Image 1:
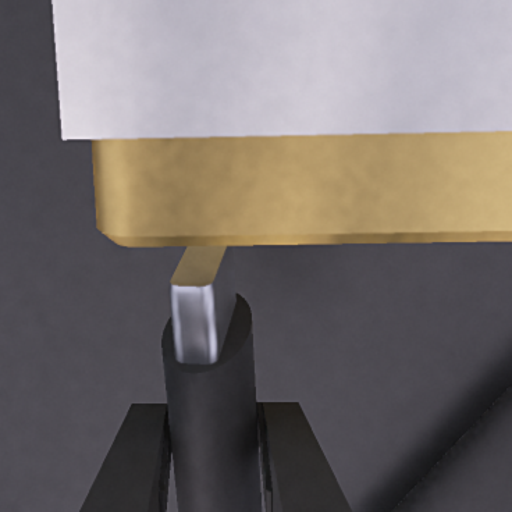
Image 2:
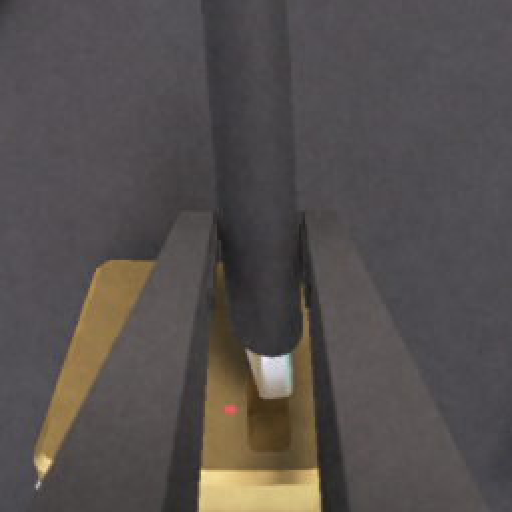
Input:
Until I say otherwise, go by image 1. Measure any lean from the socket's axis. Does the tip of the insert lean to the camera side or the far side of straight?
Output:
It leans to the camera side, by 4.3°.
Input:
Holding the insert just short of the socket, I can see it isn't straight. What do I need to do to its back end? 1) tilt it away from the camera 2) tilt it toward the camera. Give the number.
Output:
2
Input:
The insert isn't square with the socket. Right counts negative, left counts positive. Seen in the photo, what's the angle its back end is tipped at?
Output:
-2.7°
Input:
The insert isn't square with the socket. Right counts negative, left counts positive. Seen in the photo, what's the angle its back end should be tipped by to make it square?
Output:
2.7°
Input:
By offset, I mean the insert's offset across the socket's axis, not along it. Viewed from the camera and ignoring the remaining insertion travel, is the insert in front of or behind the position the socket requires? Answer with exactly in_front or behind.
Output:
behind
